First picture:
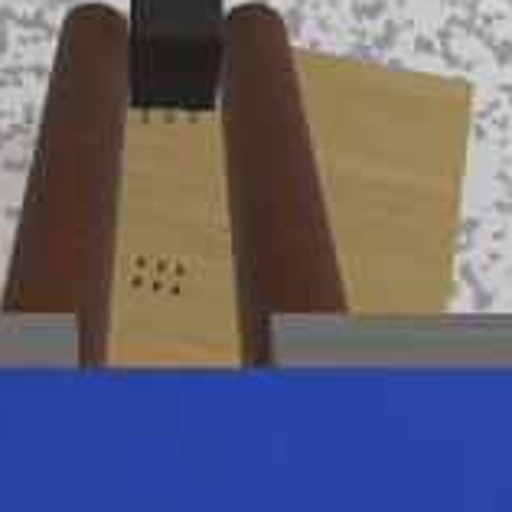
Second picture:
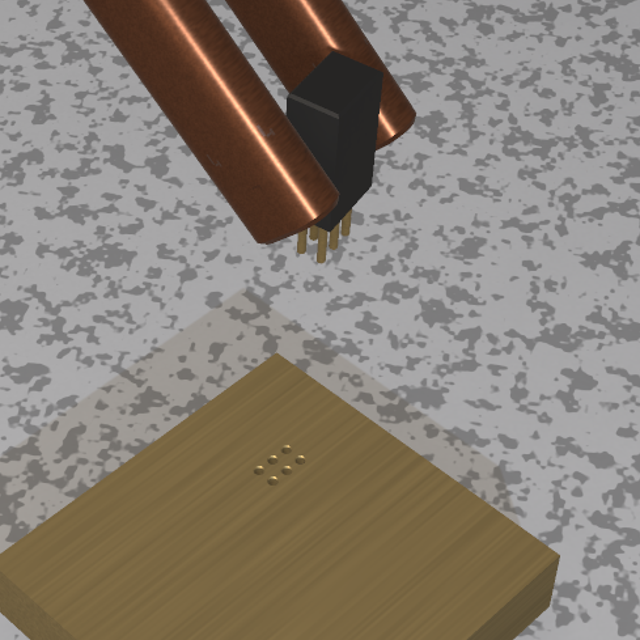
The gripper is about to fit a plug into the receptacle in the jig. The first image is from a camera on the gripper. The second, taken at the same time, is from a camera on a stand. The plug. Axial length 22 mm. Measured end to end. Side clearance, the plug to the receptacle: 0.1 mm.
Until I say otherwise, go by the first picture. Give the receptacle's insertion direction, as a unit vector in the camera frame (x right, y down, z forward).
[-0.02, 0.50, 0.86]
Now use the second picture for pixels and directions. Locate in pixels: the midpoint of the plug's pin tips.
[323, 242]
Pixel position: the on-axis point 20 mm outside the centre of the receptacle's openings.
[280, 359]
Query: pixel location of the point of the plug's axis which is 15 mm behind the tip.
[331, 138]
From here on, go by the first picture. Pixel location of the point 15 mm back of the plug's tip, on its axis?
[173, 45]
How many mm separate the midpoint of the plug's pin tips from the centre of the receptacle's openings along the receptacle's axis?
43.1 mm
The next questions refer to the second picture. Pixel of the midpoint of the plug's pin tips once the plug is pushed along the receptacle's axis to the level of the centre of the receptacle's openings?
[315, 489]
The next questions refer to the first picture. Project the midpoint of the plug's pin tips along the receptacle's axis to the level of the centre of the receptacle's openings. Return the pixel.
[165, 229]
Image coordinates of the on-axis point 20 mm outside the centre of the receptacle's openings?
[158, 230]
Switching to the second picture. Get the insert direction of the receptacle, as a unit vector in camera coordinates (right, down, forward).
[0.02, 0.65, 0.76]
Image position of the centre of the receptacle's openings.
[279, 465]
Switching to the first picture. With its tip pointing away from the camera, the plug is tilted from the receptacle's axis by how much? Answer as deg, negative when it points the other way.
-3
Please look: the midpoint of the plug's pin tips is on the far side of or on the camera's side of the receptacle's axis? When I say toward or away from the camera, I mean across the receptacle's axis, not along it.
Far side
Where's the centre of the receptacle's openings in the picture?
[157, 276]
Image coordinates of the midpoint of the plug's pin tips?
[169, 108]
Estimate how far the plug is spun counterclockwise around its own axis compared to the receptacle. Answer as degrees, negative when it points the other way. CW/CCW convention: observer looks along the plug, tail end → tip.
+12
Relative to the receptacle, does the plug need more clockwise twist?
Yes.
